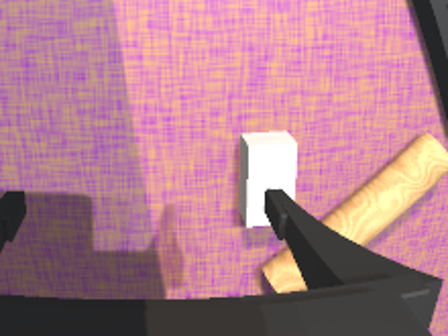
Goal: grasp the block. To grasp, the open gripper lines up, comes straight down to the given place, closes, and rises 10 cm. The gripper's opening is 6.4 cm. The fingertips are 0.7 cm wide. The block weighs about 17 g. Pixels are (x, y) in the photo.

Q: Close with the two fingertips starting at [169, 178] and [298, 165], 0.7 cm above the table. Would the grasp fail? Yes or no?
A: No
